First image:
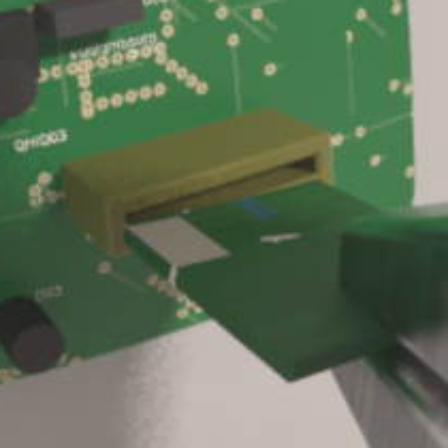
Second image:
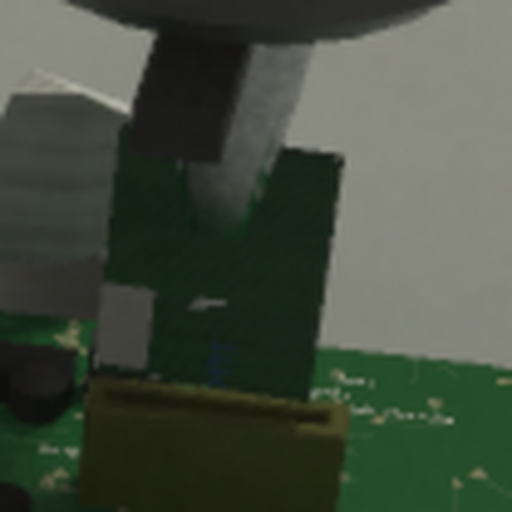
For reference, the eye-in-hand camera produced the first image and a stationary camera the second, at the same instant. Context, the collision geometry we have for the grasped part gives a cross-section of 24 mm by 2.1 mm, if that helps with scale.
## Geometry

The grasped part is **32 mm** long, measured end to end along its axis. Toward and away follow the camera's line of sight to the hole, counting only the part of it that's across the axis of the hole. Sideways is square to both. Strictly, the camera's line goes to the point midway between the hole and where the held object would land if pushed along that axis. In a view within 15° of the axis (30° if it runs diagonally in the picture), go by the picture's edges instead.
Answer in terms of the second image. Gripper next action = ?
Roll the grasped part 5 degrees counterclockwise, as seen from its rear end. Move the grasped part 2.1 mm right. Then slide it straight in.
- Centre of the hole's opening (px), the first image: x=227, y=195
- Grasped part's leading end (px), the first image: x=224, y=210
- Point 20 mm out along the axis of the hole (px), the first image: x=331, y=257
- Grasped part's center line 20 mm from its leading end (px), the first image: x=331, y=278
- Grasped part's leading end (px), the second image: x=201, y=382
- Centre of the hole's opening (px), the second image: x=217, y=404
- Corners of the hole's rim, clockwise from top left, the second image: x=109, y=386, x=328, y=411, x=327, y=423, x=107, y=398
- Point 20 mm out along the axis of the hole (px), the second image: x=235, y=257
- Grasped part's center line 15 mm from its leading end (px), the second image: x=215, y=272
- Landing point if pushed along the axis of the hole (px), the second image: x=198, y=403
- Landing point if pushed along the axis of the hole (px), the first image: x=211, y=201
